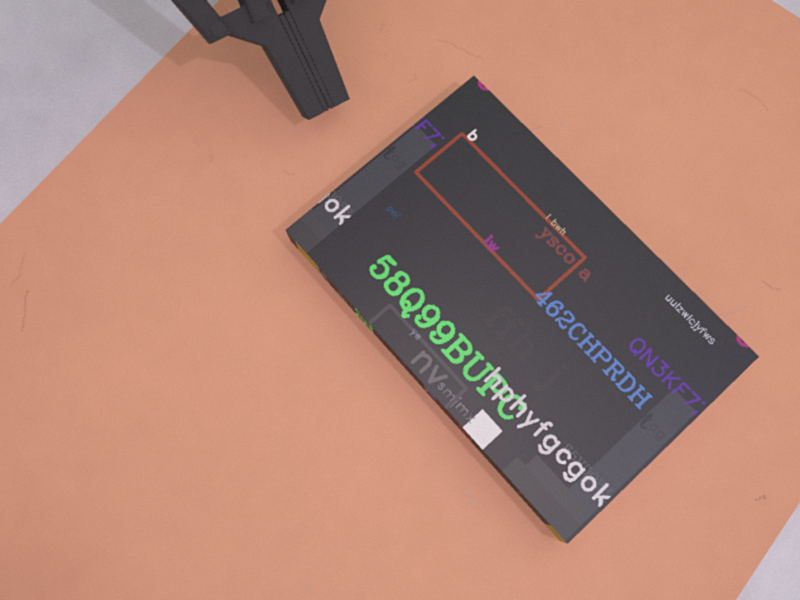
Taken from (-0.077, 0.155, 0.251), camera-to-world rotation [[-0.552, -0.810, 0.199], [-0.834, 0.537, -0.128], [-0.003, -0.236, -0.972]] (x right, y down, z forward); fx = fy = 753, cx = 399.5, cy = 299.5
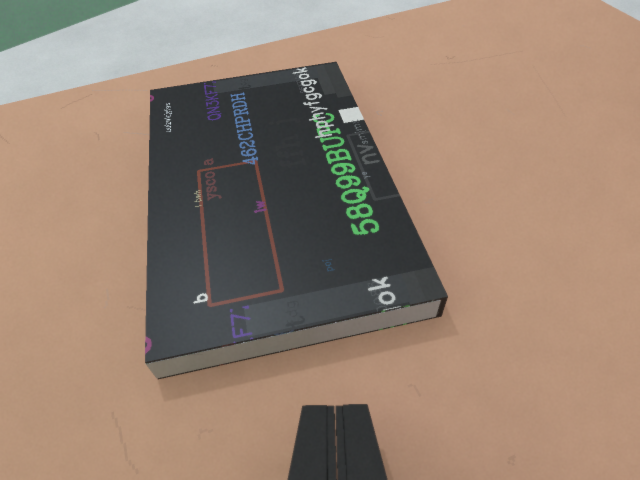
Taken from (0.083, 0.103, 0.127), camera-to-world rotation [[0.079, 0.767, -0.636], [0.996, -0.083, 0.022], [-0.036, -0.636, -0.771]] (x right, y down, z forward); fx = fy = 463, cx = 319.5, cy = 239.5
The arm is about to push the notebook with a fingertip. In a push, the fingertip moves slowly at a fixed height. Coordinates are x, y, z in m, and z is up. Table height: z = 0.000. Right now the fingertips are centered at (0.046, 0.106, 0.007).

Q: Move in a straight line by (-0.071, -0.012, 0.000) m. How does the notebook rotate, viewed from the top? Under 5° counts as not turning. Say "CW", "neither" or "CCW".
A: neither

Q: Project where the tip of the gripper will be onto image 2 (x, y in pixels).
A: (279, 223)

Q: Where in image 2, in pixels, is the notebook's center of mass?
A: (268, 182)

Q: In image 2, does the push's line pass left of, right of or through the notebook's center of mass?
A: Through it

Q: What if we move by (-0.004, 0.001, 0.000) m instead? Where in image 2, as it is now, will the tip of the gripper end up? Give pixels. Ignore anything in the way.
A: (336, 415)

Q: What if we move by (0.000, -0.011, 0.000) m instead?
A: (291, 434)

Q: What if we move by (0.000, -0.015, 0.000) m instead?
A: (274, 435)

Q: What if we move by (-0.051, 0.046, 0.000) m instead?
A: (459, 253)

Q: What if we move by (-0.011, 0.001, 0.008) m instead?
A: (336, 373)
